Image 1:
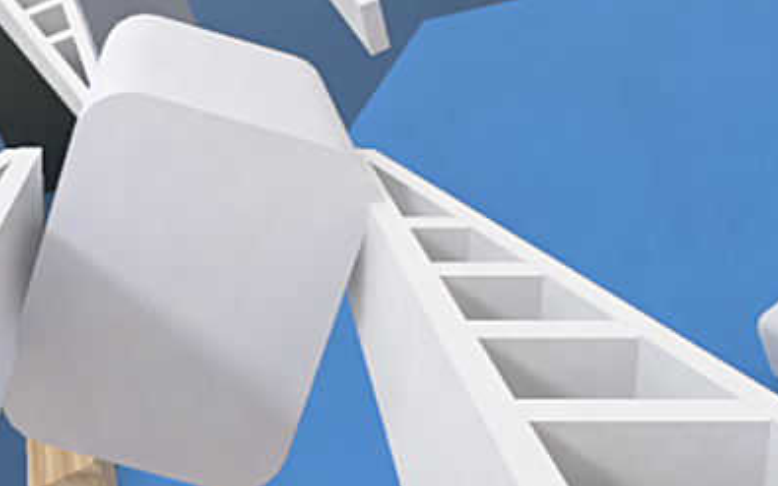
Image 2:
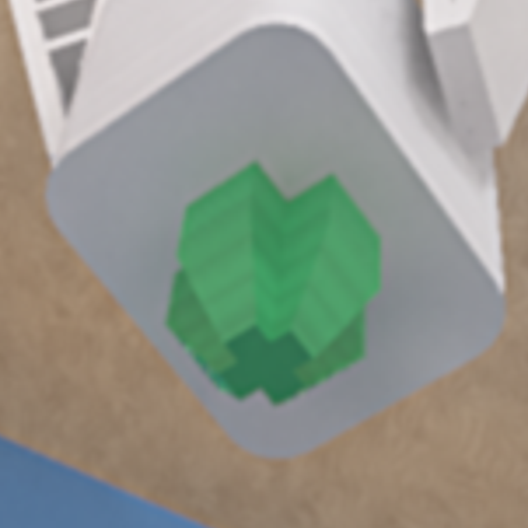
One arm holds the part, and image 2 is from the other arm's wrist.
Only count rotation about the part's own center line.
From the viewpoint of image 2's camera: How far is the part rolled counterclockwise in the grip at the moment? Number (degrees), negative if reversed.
17
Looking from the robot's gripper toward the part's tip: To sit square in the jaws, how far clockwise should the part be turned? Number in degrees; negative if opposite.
-17
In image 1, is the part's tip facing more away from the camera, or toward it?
away
